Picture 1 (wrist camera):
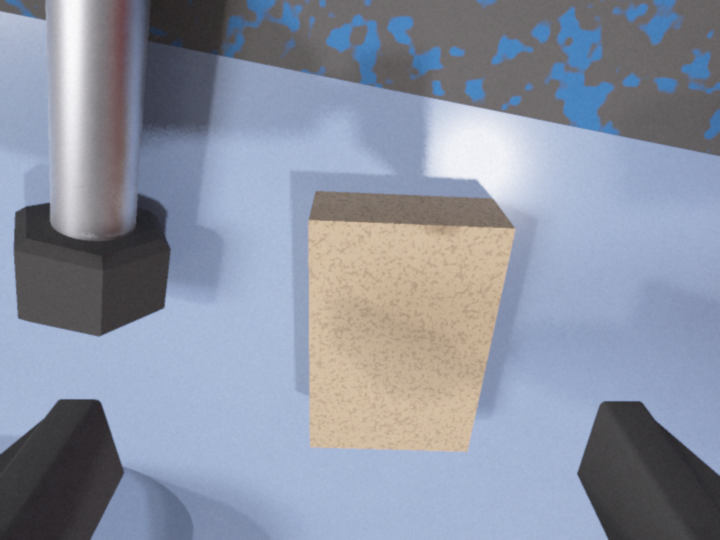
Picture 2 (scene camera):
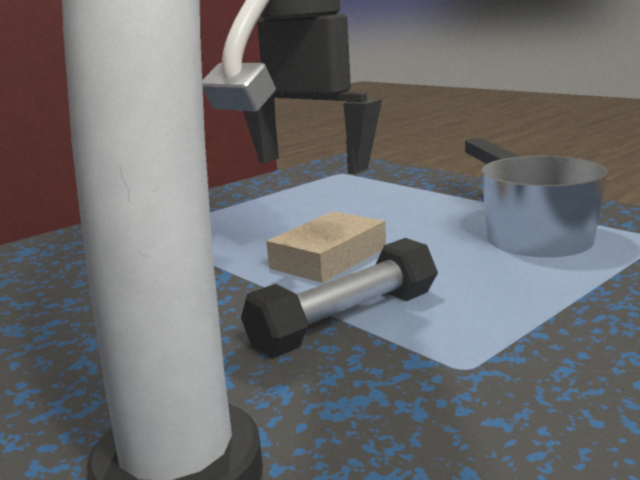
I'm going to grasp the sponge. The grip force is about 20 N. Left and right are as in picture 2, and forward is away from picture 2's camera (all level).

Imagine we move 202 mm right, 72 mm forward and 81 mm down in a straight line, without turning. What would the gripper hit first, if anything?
The pan
